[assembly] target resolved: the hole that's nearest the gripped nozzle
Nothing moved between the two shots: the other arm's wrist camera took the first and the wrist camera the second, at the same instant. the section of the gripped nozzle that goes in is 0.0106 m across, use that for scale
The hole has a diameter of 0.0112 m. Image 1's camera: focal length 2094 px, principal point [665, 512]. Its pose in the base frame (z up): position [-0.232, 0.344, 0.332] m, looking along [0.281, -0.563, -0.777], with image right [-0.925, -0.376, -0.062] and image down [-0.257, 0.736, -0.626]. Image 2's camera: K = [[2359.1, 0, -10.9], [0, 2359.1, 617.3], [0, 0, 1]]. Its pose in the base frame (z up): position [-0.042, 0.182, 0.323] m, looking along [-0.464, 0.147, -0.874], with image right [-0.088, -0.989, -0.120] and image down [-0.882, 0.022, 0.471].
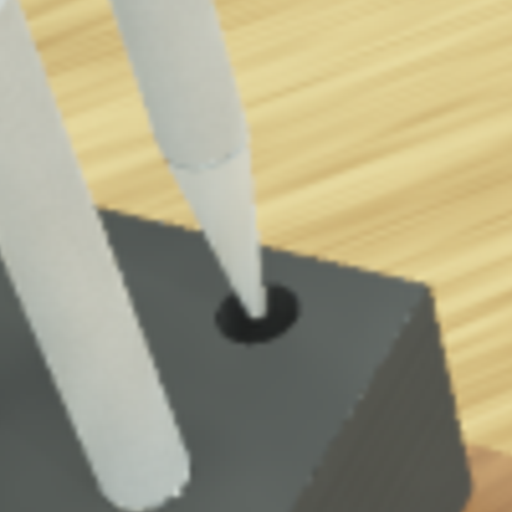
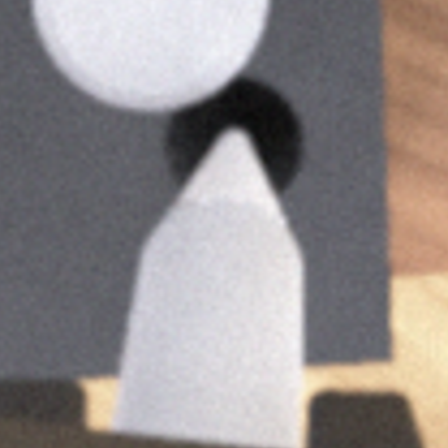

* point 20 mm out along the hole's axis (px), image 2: [225, 227]
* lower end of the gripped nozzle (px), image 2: [233, 144]
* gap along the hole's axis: 0 mm
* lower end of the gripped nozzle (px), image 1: [256, 312]
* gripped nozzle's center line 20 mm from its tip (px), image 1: [222, 199]
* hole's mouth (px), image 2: [233, 145]
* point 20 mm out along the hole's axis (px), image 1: [223, 200]
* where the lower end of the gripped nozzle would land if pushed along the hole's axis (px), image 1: [256, 313]
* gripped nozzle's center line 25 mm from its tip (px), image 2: [223, 249]
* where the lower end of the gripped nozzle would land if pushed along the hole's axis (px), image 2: [233, 143]
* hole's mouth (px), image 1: [257, 313]
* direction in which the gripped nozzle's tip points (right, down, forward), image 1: [0.06, 0.63, 0.78]
